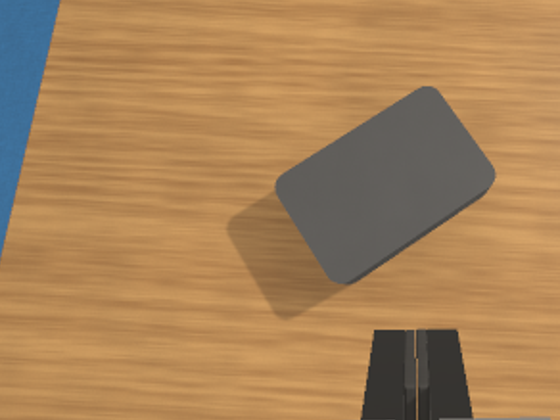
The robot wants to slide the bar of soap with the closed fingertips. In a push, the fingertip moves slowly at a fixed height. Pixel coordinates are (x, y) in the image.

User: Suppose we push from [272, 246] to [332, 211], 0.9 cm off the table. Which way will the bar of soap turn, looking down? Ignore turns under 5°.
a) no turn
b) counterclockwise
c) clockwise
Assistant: a
